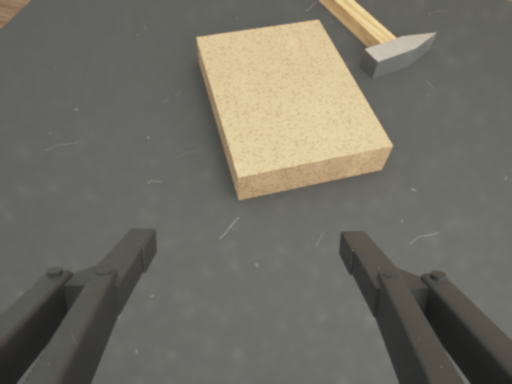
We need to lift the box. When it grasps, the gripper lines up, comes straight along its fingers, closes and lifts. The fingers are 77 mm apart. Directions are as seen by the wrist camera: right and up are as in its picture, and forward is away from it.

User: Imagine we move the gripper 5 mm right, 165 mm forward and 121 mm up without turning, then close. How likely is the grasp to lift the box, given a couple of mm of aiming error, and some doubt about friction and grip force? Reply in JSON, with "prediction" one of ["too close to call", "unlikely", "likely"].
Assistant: {"prediction": "unlikely"}
